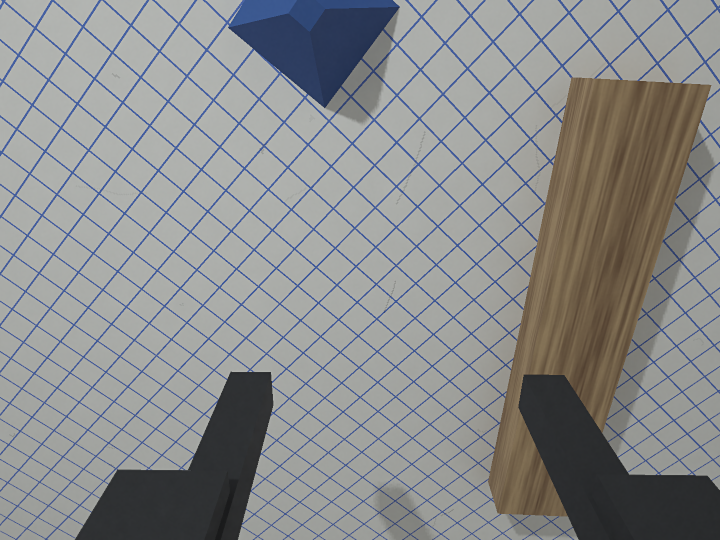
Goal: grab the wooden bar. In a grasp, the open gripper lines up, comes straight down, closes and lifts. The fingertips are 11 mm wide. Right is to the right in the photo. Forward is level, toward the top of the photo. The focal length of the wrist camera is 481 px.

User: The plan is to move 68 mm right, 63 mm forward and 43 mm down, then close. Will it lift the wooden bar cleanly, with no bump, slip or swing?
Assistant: Yes.

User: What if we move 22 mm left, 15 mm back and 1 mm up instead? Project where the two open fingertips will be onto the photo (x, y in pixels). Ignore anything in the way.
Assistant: (199, 429) and (436, 431)

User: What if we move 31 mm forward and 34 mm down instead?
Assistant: (284, 238) and (500, 240)
